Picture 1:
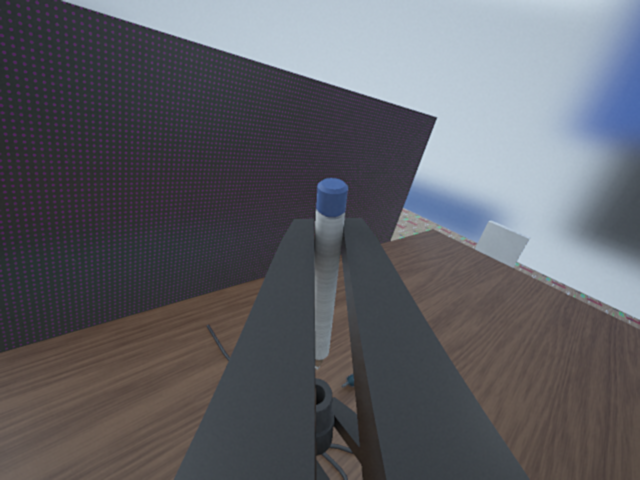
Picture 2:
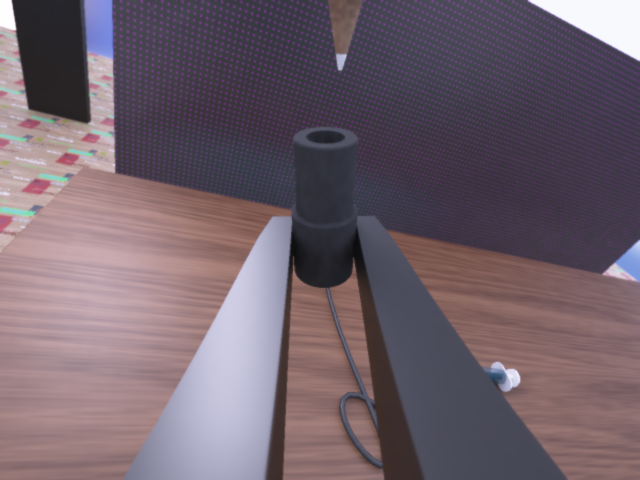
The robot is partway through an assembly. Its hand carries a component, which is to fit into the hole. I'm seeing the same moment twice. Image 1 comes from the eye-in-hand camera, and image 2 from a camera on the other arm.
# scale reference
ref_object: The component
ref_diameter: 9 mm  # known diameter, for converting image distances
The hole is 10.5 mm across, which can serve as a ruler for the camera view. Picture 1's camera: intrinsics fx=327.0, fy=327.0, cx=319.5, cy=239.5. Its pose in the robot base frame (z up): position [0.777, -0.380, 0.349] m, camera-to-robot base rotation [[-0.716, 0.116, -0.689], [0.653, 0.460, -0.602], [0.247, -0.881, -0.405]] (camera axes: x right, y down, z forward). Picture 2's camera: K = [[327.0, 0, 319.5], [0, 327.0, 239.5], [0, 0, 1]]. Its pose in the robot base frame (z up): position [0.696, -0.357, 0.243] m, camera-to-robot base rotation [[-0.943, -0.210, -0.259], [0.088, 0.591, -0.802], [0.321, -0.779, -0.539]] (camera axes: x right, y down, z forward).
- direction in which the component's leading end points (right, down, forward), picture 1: [-0.05, 0.80, 0.60]
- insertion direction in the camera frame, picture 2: [-0.01, 0.81, 0.59]
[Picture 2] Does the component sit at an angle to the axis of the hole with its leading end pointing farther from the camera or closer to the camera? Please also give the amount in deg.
farther, 1°
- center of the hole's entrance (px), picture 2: [325, 136]
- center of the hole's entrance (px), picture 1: [314, 394]
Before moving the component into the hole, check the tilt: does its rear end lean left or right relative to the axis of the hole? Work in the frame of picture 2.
right
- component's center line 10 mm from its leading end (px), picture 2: [343, 21]
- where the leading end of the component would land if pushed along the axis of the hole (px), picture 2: [337, 133]
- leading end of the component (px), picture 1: [317, 368]
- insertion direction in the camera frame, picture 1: [-0.01, 0.80, 0.60]
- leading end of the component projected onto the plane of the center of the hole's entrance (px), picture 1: [317, 386]
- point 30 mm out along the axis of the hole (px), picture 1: [314, 358]
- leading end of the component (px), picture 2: [340, 69]
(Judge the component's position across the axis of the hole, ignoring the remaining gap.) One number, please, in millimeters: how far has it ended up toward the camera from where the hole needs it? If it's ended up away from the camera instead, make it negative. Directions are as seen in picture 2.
-3 mm
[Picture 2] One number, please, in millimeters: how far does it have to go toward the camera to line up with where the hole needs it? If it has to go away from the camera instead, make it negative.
+3 mm
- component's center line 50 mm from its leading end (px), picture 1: [323, 294]
